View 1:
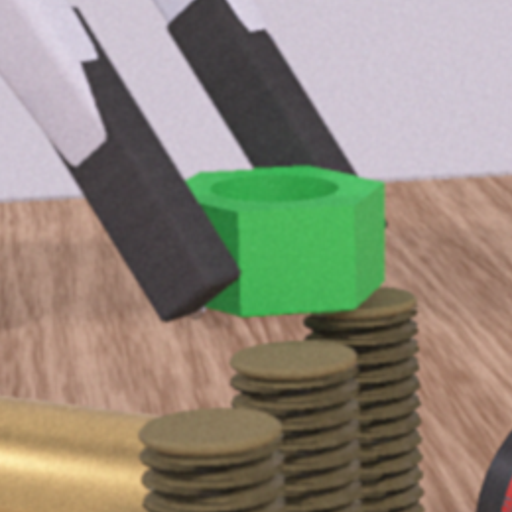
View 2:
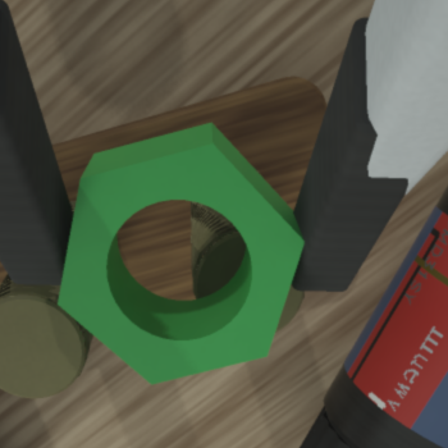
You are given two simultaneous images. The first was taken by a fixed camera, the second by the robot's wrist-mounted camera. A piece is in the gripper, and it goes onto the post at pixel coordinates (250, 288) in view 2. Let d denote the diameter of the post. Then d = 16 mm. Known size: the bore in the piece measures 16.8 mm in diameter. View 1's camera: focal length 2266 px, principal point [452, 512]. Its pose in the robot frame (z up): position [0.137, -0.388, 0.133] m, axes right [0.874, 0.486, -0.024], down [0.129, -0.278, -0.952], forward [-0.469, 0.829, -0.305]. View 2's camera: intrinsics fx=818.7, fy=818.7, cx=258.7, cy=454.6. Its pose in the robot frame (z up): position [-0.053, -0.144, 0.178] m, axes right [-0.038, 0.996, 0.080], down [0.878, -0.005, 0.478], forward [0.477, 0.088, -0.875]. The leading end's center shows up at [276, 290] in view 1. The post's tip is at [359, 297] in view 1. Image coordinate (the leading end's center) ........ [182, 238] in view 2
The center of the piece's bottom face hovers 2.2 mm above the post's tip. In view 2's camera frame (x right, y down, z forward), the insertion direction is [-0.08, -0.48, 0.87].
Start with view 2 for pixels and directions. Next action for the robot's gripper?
Tilt the piece's back end 2° to the near side, pivoting on its leading end. Shift the piece 8.1 mm right and 8.3 mm to the far side. Then guide it straight on.
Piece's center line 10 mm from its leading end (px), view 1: [275, 215]
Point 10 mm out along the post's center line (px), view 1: [357, 223]
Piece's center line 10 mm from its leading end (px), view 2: [180, 263]
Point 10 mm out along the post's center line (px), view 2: [255, 311]
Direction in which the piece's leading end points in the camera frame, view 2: [-0.06, -0.52, 0.85]
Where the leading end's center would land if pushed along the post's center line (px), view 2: [182, 234]
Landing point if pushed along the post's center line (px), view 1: [277, 306]
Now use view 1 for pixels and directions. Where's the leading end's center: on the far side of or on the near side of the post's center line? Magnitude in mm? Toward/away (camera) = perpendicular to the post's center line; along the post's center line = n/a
Near side, 3.9 mm
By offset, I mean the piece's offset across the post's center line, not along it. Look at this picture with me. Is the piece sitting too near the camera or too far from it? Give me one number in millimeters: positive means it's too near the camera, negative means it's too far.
+3.9 mm
